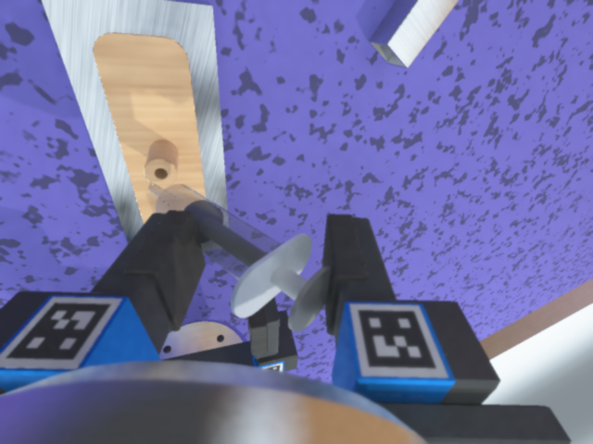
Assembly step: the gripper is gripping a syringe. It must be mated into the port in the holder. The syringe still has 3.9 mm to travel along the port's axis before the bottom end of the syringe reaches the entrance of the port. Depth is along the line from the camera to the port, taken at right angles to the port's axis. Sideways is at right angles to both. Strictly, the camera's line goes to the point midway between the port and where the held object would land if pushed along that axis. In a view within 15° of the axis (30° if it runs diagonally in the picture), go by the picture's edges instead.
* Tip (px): (152, 187)
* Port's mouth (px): (161, 173)
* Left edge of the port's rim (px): (154, 172)
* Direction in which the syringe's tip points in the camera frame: [-0.77, -0.42, 0.48]
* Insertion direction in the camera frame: [-0.31, -0.58, 0.76]
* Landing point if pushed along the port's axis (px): (153, 183)
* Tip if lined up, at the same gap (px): (160, 177)
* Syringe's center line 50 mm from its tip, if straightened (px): (138, 262)

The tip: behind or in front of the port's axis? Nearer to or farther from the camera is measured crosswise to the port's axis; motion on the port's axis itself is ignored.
Behind

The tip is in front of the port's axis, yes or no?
No

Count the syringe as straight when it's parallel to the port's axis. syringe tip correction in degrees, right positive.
30.4

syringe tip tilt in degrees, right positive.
-30.4
